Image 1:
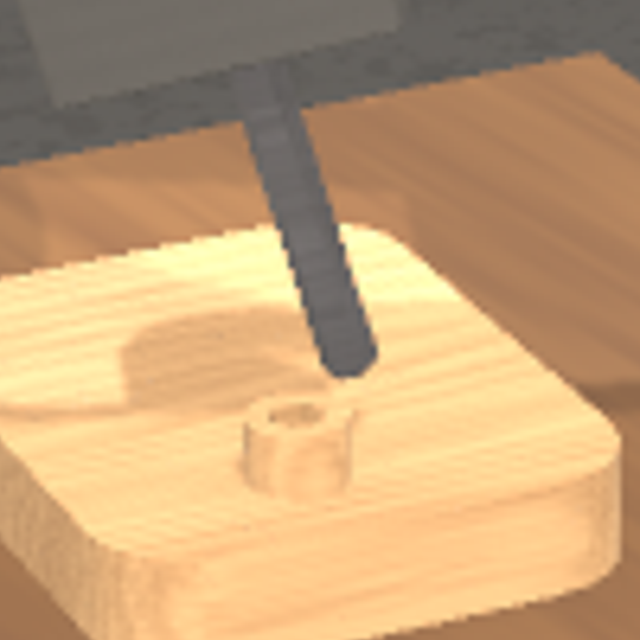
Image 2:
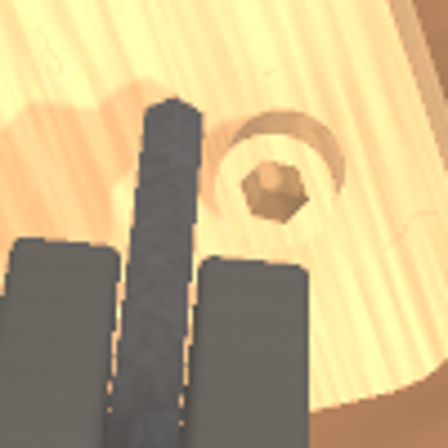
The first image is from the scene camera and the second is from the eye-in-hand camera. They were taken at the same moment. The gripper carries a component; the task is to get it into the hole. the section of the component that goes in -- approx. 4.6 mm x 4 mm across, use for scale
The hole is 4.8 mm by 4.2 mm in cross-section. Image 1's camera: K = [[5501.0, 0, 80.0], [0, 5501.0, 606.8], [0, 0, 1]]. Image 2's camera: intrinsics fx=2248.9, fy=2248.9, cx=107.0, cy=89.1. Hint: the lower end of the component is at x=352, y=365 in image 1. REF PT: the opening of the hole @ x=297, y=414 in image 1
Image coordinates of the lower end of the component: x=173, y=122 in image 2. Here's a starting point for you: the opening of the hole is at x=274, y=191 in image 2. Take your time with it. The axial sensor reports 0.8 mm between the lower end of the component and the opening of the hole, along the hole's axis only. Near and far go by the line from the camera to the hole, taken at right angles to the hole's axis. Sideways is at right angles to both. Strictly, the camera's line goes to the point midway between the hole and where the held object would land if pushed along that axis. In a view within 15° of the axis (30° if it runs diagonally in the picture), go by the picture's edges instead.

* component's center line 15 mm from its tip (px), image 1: x=300, y=205
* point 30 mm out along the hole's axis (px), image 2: x=192, y=375
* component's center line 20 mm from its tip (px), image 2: x=155, y=303
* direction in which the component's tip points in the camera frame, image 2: [0.08, -0.52, 0.85]
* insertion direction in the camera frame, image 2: [0.22, -0.29, 0.93]
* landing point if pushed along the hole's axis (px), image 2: x=175, y=119
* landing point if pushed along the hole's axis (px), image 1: x=352, y=374

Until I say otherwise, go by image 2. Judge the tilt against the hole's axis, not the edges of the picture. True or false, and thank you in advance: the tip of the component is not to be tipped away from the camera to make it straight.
False

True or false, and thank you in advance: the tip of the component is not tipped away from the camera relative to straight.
True

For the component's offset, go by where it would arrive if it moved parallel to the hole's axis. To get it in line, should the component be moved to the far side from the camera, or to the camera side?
To the far side from the camera, 1 mm.

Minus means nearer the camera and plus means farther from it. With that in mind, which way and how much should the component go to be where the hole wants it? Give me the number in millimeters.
+1 mm

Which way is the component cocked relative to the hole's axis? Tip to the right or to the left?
left

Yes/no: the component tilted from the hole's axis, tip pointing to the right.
no

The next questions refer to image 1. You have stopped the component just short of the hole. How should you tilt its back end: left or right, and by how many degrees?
Right, 14°

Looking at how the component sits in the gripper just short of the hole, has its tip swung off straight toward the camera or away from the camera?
Its tip has swung 9° away from the camera.

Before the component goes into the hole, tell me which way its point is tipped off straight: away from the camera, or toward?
Away
